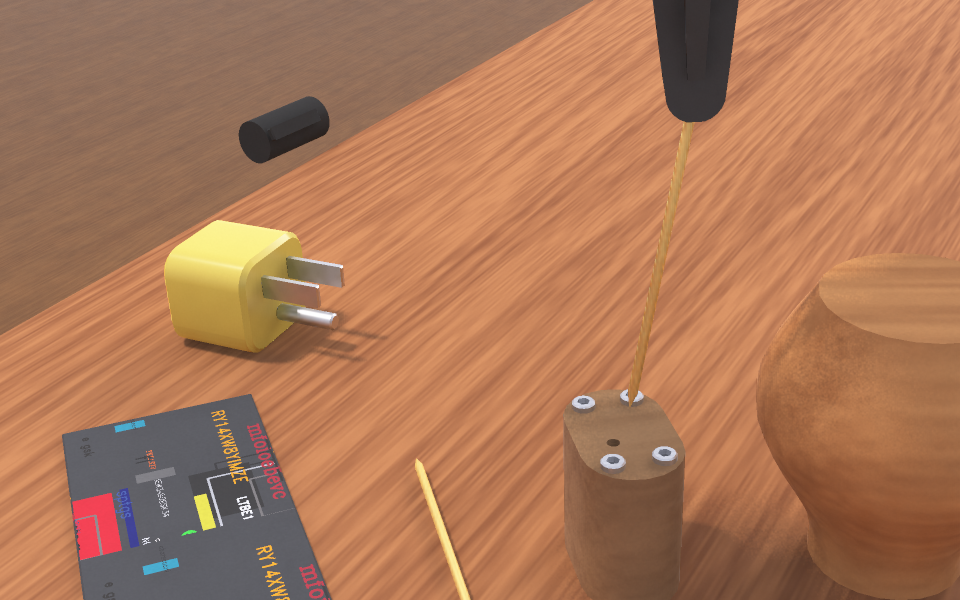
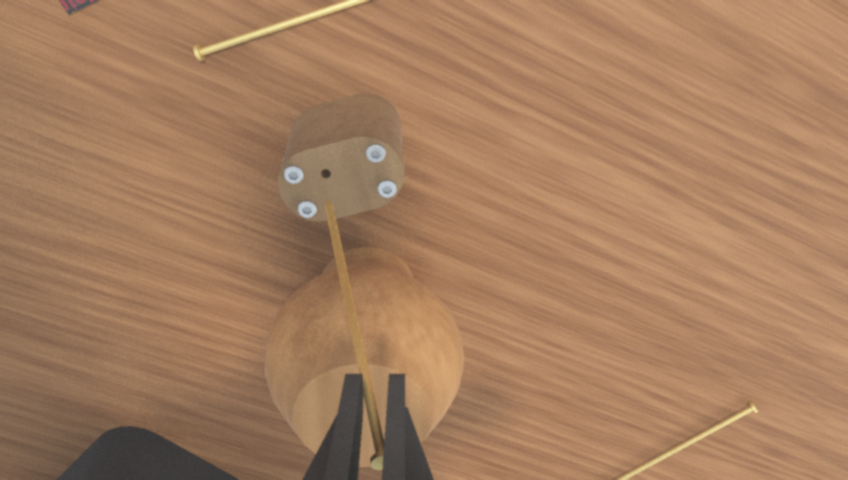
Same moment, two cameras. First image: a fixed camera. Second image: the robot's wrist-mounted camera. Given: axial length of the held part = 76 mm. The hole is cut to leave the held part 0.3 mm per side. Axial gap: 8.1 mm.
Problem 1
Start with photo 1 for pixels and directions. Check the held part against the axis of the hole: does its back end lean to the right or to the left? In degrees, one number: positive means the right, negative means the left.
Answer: +10

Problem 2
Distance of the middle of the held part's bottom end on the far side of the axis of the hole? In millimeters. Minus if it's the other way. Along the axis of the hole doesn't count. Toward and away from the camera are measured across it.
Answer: +0.9

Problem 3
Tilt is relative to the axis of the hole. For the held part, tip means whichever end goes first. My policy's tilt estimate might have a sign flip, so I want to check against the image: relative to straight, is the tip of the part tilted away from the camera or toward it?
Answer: The tip is tilted toward the camera.
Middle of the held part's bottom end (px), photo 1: (629, 406)
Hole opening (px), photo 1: (613, 442)
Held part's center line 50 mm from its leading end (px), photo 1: (681, 157)
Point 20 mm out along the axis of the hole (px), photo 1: (614, 355)
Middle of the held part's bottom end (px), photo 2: (327, 199)
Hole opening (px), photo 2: (325, 173)
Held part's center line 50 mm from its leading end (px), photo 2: (359, 351)
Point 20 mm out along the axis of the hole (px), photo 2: (319, 211)
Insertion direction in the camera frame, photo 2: [-0.05, -0.52, 0.85]
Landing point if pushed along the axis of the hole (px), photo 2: (329, 184)
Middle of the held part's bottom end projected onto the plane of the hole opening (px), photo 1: (629, 440)

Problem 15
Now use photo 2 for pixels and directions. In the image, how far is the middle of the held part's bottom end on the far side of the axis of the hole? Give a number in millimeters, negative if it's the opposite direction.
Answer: +2.9

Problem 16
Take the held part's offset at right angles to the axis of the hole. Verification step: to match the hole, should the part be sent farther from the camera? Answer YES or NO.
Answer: NO
